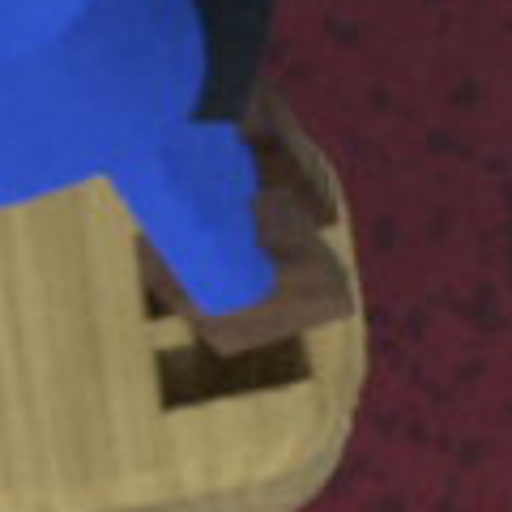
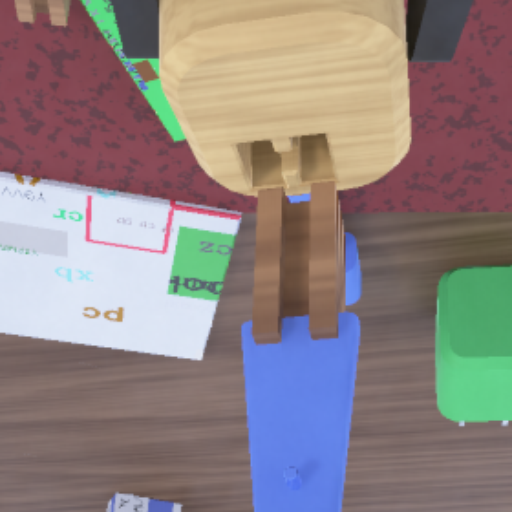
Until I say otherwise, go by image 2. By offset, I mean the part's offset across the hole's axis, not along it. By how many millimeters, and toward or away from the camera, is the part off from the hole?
3.3 mm away from the camera.
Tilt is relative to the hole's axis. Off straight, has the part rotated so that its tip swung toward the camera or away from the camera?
Away from the camera
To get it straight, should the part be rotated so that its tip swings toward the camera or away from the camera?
Toward the camera
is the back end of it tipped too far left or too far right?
left
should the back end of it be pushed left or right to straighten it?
right
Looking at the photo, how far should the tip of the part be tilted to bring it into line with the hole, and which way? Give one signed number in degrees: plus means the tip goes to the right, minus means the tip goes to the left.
-2°
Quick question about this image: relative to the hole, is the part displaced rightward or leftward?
It's displaced rightward.
